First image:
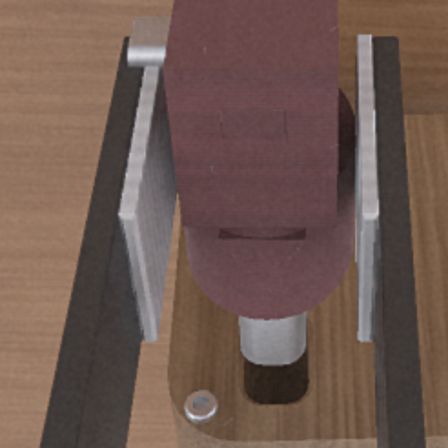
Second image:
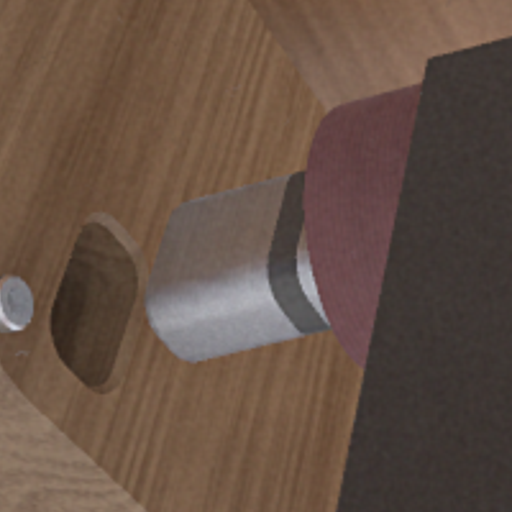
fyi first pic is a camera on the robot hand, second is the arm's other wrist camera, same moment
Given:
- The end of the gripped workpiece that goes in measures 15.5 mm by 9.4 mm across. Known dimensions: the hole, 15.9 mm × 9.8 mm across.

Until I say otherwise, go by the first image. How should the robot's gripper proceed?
It's lined up and straight, so push it straight in.
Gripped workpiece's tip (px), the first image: (274, 322)
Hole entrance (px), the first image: (276, 355)
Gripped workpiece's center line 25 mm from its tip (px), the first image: (269, 209)
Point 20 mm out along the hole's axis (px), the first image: (271, 274)
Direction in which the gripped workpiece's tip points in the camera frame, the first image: [0.00, 0.76, 0.65]
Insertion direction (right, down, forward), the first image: [0.00, 0.74, 0.67]
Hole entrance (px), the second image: (102, 301)
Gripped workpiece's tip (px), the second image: (183, 282)
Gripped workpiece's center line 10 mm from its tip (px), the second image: (280, 258)
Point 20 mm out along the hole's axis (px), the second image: (292, 255)
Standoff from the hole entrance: 8.7 mm
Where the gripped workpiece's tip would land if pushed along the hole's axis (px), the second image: (102, 301)
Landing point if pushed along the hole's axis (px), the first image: (276, 355)
